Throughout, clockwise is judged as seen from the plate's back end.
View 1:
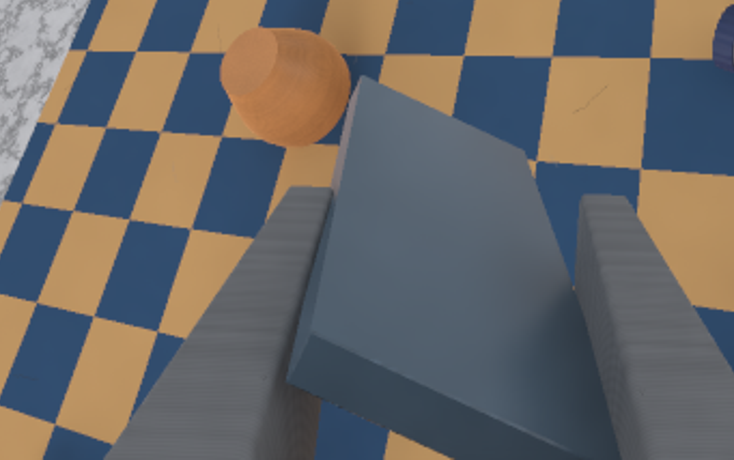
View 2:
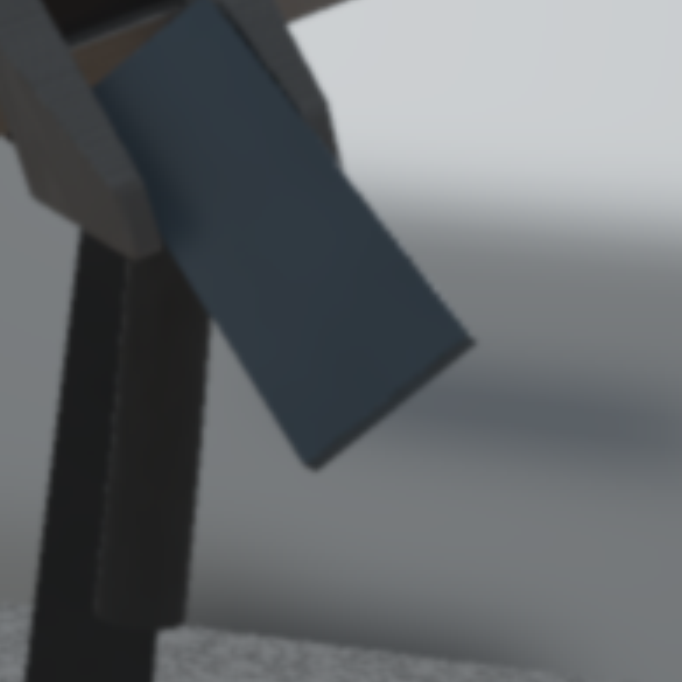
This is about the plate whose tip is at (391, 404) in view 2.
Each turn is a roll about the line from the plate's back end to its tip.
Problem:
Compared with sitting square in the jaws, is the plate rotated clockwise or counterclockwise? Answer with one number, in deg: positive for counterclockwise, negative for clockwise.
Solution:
-24
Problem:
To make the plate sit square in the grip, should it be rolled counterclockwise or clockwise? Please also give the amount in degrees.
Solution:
24° counterclockwise
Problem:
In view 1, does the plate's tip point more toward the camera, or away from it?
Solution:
Away
